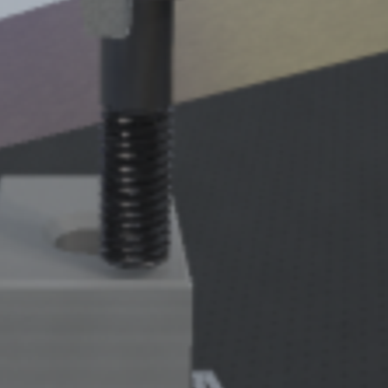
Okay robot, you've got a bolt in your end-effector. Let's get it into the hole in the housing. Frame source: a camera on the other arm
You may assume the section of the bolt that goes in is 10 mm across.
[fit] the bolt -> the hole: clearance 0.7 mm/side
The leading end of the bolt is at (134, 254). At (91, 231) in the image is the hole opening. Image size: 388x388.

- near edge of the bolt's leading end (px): (135, 270)
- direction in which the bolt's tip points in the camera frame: [0.00, 0.98, 0.20]
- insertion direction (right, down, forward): [0.00, 0.98, 0.20]
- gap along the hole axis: 2 mm
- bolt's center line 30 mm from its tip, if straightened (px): (136, 41)
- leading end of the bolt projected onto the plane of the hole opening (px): (134, 266)
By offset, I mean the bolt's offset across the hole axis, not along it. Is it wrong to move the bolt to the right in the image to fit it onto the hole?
Yes
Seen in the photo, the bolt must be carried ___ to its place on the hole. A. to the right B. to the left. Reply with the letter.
B
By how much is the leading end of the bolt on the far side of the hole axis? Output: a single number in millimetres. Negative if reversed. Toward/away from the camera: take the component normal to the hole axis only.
-11
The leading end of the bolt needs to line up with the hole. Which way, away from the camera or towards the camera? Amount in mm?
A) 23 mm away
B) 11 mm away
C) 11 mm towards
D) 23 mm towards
B
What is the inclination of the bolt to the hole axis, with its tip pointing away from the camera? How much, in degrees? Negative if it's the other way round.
0.0
